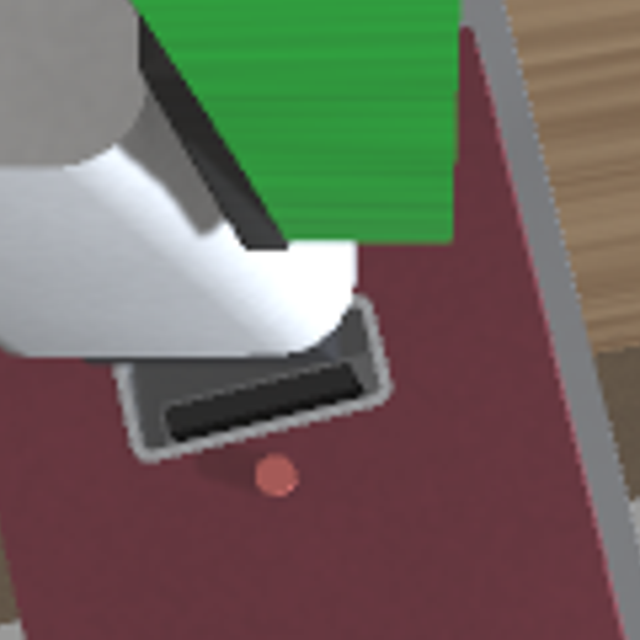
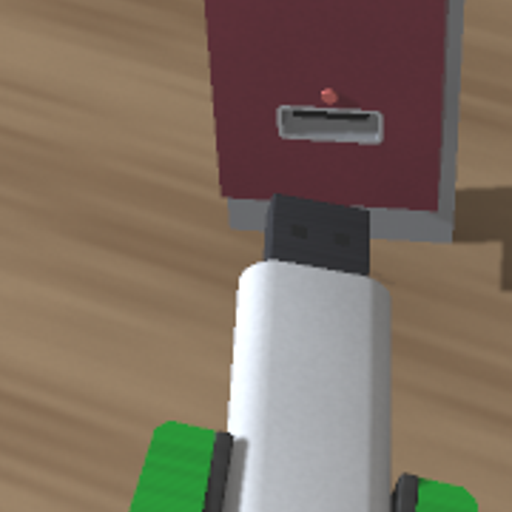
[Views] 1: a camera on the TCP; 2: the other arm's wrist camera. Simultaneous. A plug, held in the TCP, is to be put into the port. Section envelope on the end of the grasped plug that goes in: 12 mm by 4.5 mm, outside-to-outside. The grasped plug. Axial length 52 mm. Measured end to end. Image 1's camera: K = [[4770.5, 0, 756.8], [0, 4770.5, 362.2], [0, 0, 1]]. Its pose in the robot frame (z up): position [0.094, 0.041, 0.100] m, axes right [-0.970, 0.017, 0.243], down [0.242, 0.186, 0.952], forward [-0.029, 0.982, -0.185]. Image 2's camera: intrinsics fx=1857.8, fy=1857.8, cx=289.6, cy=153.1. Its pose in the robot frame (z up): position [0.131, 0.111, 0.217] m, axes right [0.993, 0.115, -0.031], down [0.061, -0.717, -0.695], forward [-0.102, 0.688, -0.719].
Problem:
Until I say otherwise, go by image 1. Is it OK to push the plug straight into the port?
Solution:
Not yet. Swing the plug's rear end 4° to the right, pivoting on its leading end. Turn it 15° anticlockwise, as seen from its rear end. Then slide it straight in.
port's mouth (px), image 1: [252, 377]
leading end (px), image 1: [214, 318]
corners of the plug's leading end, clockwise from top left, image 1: [90, 272], [341, 270], [338, 364], [87, 366]
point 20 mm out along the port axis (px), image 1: [200, 298]
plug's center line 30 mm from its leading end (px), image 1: [65, 190]
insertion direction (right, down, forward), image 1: [0.02, 0.19, 0.98]
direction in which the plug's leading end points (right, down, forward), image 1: [0.09, 0.16, 0.98]
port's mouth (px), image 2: [330, 124]
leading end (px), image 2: [317, 212]
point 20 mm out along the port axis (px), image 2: [313, 243]
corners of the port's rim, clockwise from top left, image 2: [281, 108], [378, 114], [378, 140], [282, 134]
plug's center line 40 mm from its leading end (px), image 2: [306, 491]
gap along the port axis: 15 mm
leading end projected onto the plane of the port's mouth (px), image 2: [330, 125]
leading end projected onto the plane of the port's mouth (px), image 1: [252, 376]

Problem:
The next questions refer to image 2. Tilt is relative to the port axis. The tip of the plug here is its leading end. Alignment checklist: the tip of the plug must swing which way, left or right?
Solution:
right

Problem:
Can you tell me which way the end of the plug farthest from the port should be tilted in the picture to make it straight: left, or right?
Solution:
Left
